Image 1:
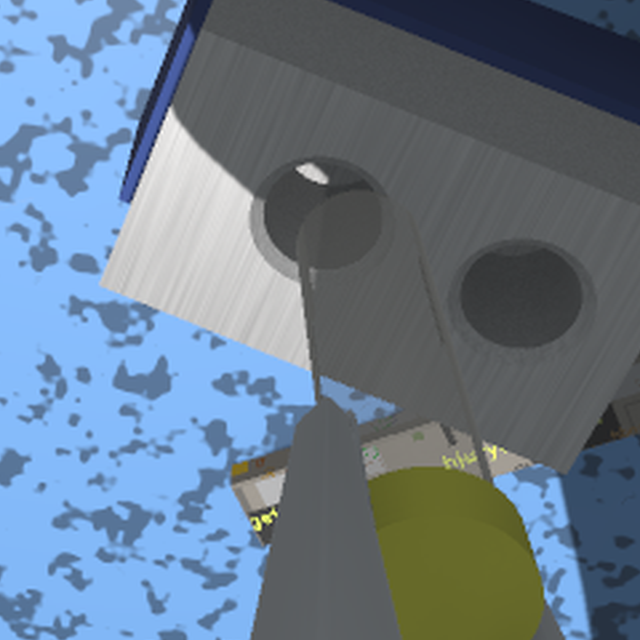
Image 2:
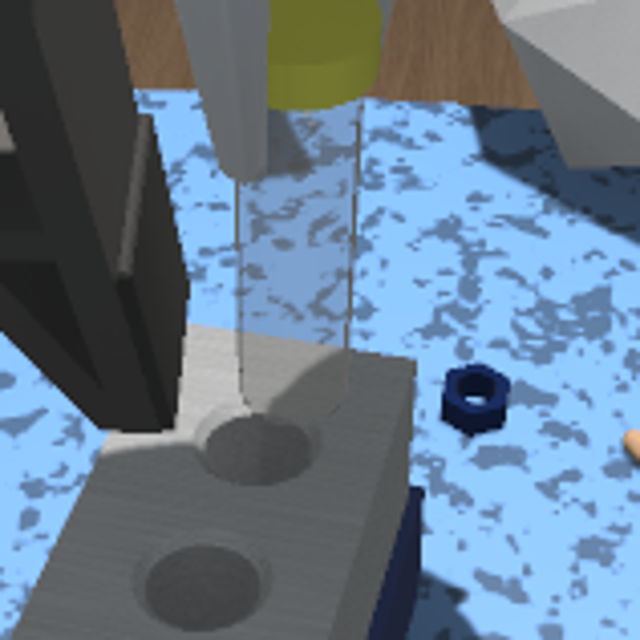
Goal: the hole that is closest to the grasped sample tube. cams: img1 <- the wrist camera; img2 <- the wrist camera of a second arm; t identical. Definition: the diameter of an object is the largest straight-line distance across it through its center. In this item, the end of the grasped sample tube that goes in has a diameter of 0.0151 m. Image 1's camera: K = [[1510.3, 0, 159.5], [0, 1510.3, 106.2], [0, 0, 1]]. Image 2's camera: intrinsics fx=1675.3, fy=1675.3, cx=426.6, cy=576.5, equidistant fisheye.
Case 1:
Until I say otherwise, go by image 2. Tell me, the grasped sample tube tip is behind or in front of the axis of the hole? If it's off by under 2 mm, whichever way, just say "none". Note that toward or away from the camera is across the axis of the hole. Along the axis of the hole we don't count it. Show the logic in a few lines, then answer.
Image 2: tip at (293, 388), hole at (257, 441)
Image 1: tip at (357, 242), hole at (321, 222)
Let g be the gap along the axis, d the offset away from image 2's camera, and s the offset to the right in image 2
s ≈ 5.2 mm
In image 2 it looks 7.1 mm out along the axis: 0.74 g + 0.67 d - 0.01 s = 7.1
In image 1 it looks 4.6 mm across the axis (right is positive): -1.0 d - 0.02 s = 4.6
Solving: g = 13.9 mm, d = -4.7 mm
=> In front
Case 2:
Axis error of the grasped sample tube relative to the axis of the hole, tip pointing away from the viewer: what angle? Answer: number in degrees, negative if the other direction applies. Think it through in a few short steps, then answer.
Tip at (293, 388)
50 mm back along its center line: (298, 108)
If it were straight, that would be at (293, 74)
The difference has a component of 30.6 px toward the viewer
At about 4.24 px/mm, that's 30.6 / 4.24 = 7.2 mm
Its tail end leans asin(7.2 / 50) = 8° that way, so its tip points away from the viewer
=> 8
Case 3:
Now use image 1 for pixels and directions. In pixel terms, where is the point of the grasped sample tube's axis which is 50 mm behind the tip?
(412, 502)
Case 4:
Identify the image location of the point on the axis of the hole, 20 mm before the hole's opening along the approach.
(310, 298)
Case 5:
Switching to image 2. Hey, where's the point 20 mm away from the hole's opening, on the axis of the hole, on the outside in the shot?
(254, 334)
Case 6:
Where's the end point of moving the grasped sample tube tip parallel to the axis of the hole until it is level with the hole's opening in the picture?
(293, 462)
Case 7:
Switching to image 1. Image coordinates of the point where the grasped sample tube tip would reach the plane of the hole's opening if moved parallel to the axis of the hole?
(362, 192)
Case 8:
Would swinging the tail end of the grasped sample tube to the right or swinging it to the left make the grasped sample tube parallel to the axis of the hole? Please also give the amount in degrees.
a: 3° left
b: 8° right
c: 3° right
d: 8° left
d
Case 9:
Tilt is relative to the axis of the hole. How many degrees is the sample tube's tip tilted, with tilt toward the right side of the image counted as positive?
-8°
